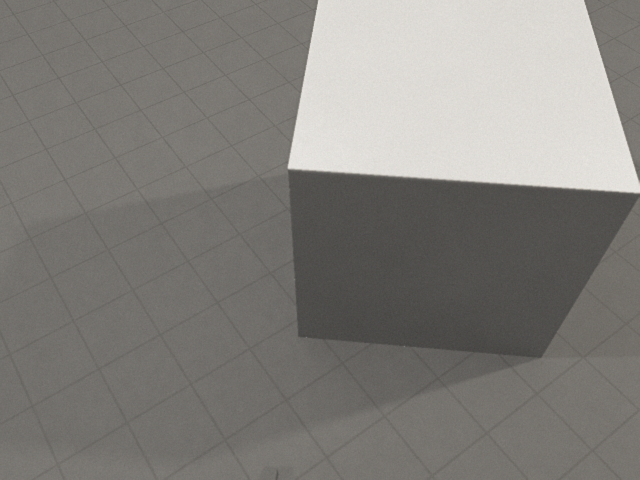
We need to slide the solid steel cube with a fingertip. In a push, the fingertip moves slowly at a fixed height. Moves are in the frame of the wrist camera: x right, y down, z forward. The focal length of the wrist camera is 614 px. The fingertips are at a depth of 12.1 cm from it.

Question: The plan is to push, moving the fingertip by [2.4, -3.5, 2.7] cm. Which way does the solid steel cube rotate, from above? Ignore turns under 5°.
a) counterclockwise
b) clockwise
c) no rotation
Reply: c
